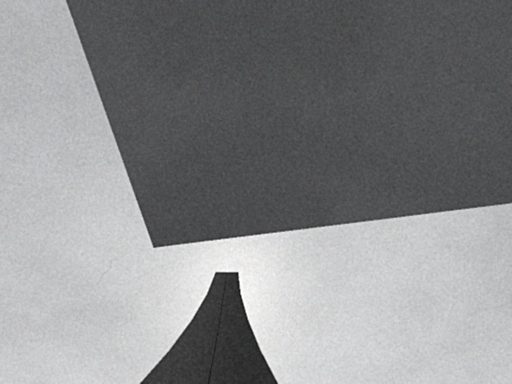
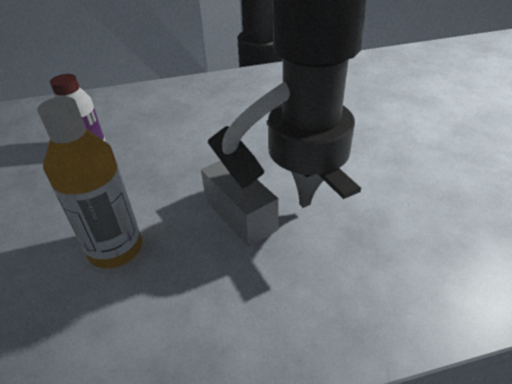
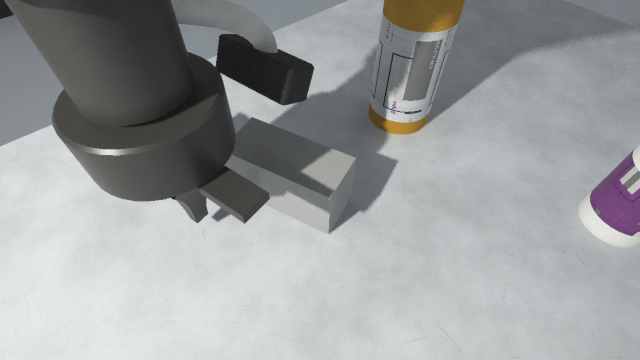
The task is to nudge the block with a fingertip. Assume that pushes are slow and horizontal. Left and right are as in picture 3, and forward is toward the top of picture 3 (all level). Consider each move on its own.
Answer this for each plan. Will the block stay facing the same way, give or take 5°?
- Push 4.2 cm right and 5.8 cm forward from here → No
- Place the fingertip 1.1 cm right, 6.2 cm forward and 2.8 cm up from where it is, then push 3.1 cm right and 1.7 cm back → Yes
